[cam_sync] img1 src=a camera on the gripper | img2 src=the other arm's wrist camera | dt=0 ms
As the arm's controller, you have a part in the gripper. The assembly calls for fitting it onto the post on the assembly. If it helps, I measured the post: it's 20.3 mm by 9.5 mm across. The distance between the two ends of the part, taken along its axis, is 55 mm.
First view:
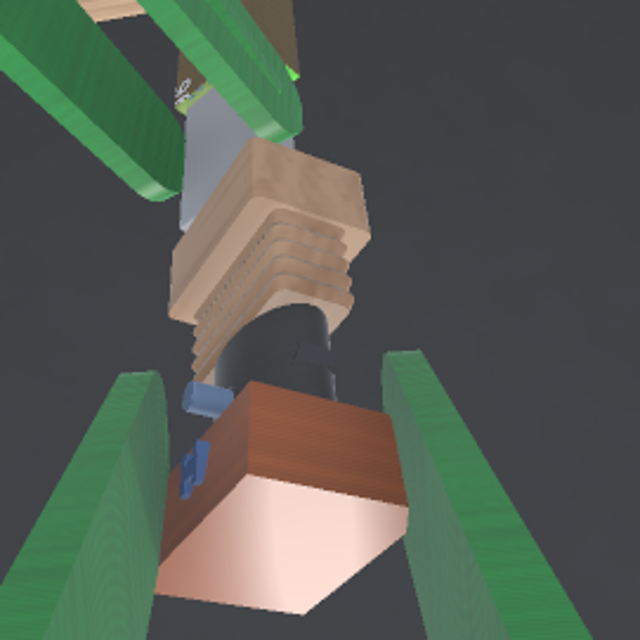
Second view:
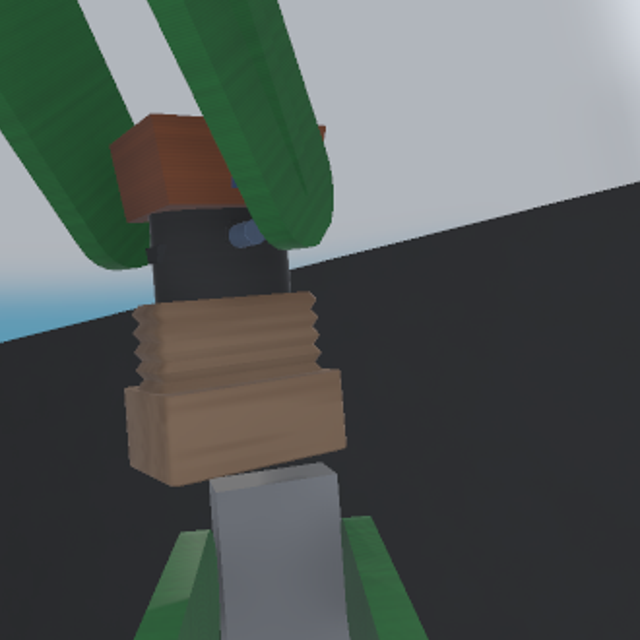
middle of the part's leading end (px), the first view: (264, 215)
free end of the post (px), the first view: (238, 211)
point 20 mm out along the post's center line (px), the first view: (239, 305)
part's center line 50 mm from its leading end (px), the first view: (276, 512)
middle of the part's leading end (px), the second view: (238, 456)
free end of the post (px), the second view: (271, 476)
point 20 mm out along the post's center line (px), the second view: (262, 358)
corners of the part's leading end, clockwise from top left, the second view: (127, 465), (287, 433), (350, 447), (172, 488)
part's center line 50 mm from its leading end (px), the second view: (215, 165)
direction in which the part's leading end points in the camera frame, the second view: [0.08, 1.00, -0.04]
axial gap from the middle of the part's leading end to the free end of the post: 3.8 mm
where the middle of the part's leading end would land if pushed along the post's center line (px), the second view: (240, 479)
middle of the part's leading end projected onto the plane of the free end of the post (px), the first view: (263, 198)
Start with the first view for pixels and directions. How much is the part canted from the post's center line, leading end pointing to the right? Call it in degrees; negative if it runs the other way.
0.0
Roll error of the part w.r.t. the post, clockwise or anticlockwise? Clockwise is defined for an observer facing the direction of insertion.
anticlockwise
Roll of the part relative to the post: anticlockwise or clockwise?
anticlockwise
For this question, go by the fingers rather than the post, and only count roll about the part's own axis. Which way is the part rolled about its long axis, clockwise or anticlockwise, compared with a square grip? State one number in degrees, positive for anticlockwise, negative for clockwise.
-30.8
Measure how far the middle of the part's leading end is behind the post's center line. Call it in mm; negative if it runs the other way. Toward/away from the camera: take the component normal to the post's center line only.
-2.9
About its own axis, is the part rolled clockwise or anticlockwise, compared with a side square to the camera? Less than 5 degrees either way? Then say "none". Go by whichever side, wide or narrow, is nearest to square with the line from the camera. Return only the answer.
clockwise
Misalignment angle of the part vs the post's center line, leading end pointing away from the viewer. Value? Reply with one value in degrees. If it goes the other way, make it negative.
0.0
